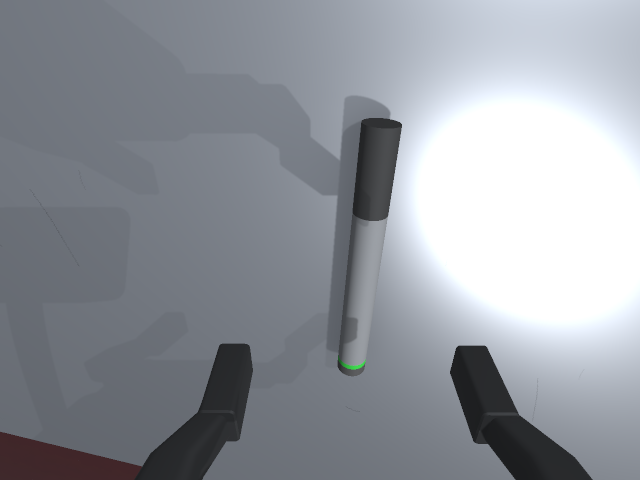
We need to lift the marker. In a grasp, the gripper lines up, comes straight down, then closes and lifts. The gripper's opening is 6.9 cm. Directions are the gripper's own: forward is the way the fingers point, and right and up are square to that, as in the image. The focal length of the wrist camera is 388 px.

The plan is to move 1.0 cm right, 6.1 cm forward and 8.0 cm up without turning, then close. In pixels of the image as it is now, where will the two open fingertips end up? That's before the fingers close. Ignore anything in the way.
(285, 82) and (470, 82)

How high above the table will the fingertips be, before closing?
1.0 cm

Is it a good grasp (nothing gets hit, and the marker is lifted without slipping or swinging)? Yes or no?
No

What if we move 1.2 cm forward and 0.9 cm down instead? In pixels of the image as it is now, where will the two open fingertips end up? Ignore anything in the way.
(258, 350) and (439, 351)

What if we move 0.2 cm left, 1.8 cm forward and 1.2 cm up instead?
(250, 297) and (437, 299)
